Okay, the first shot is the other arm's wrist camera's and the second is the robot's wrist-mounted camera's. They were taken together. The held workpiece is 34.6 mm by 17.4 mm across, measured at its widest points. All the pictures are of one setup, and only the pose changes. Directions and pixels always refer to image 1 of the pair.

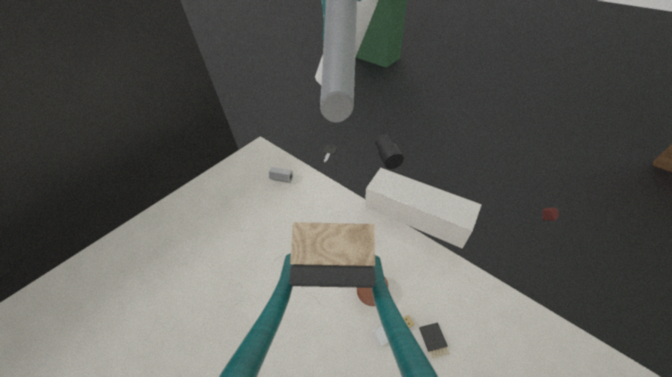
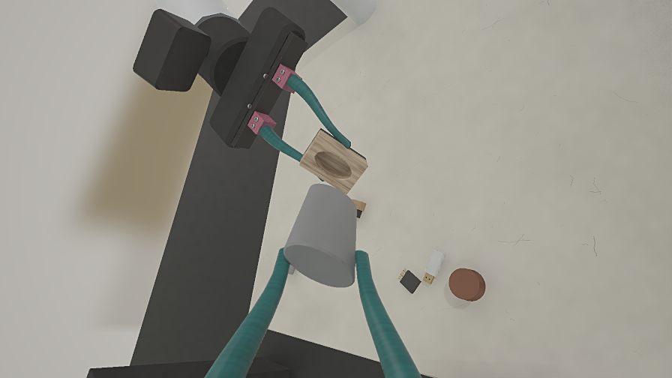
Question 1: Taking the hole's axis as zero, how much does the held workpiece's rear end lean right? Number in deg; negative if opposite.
+1

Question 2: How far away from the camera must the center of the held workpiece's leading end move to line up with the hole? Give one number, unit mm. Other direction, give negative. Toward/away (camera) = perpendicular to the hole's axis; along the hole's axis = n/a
-0.1

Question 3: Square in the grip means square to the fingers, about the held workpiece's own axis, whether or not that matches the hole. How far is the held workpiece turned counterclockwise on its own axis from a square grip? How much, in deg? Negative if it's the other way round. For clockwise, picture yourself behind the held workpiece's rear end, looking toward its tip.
-28

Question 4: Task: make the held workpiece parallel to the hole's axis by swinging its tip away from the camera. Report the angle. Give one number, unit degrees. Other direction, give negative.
-5

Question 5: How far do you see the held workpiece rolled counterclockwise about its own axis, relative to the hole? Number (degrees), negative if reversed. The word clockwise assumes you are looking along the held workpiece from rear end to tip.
+3

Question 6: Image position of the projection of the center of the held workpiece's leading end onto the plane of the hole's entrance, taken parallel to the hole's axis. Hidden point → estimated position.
(333, 230)

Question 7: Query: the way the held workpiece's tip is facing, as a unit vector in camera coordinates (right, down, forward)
[-0.04, 0.99, -0.16]

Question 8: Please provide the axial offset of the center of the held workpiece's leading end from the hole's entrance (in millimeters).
63.9 mm

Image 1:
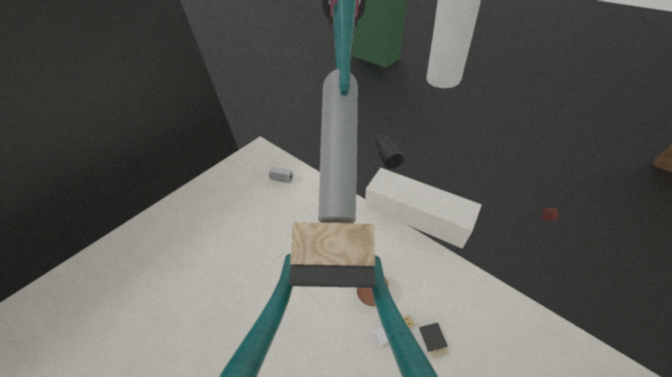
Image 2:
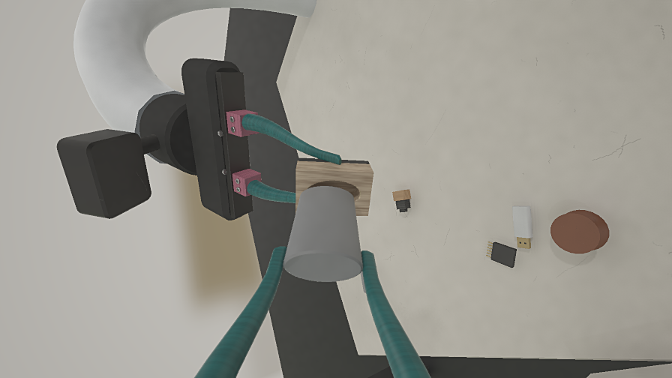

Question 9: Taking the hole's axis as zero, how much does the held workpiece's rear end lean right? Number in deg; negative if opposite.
0

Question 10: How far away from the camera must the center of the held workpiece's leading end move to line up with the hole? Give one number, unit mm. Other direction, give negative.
+4.3

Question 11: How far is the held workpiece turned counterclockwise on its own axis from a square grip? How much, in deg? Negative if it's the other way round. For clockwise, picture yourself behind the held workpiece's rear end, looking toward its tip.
0

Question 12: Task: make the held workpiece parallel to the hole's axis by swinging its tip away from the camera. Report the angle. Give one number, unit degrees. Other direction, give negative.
-3

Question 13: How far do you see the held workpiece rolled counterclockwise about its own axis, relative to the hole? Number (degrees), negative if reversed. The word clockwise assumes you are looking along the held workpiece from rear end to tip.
0

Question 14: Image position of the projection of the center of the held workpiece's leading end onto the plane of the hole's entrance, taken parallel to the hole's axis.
(336, 229)

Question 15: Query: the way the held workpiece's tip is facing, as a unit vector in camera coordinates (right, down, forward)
[-0.03, 0.98, -0.19]

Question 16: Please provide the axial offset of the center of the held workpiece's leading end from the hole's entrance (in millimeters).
3.3 mm
